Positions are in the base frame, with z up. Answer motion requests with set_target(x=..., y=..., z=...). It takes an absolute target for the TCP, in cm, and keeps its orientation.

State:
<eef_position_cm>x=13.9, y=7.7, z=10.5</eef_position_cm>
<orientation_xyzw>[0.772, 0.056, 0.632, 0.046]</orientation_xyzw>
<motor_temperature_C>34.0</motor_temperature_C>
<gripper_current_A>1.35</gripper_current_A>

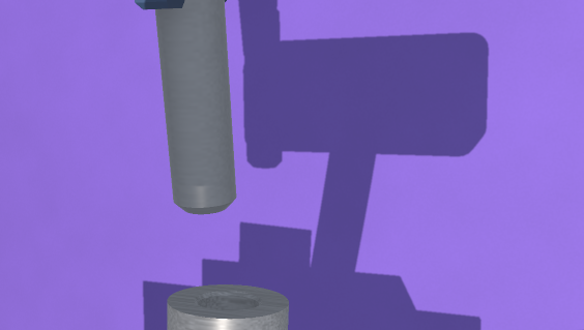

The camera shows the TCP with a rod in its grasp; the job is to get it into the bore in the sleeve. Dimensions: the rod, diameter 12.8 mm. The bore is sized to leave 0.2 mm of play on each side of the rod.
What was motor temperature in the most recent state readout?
34.0 C

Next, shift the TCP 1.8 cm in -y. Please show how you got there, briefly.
Now at x=13.9, y=7.7, z=10.5
Move by x=0.0, y=-1.8, z=0.0
x: 13.9 + 0.0 = 13.9
y: 7.7 - 1.8 = 5.9
z: 10.5 + 0.0 = 10.5
So: set_target(x=13.9, y=5.9, z=10.5)
